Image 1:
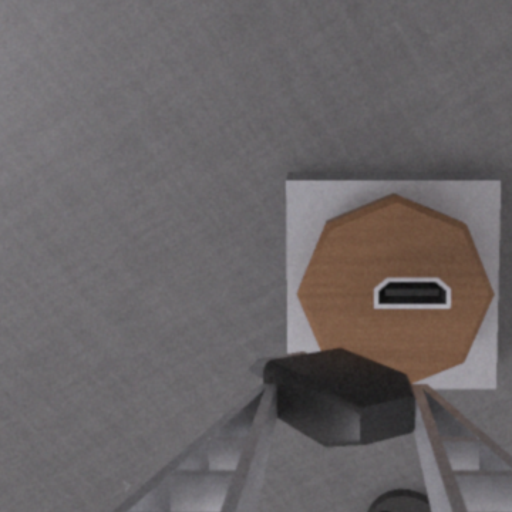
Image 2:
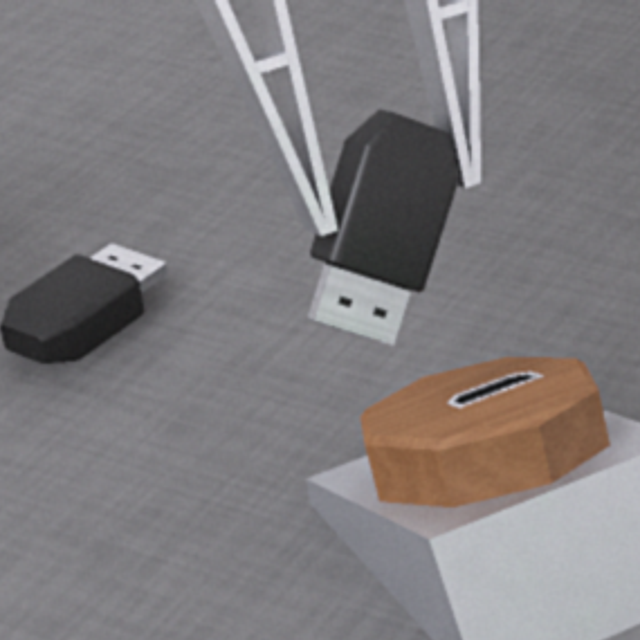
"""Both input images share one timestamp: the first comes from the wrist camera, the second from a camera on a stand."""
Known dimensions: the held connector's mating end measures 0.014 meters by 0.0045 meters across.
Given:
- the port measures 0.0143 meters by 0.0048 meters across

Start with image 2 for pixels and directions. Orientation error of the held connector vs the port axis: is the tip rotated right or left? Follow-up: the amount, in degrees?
Left, 31°
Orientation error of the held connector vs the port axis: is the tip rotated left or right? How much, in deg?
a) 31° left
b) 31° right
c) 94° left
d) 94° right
a
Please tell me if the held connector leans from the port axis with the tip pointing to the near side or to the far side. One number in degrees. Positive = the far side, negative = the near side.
-14
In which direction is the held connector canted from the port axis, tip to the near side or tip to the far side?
Near side
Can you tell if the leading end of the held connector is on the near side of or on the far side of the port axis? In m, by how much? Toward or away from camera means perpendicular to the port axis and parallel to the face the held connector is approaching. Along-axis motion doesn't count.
Near side, 0.020 m
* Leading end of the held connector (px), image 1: x=280, y=366
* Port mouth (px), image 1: x=412, y=293
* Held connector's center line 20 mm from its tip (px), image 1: x=339, y=395
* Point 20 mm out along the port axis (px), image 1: x=421, y=312
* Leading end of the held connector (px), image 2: x=348, y=331
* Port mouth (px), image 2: x=492, y=388
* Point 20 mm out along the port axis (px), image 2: x=465, y=273
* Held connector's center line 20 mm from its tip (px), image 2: x=387, y=206
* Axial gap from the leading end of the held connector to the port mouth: 0.020 m
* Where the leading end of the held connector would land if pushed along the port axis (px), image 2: x=378, y=452
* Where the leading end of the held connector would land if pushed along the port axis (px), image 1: x=287, y=340
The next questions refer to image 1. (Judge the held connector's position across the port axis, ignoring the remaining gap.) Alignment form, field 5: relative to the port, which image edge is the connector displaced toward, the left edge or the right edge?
Left edge
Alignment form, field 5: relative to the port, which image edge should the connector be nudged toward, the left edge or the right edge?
Right edge
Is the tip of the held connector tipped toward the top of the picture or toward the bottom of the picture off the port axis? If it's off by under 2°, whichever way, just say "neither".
neither
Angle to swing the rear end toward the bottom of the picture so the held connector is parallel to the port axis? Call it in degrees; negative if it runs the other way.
-1
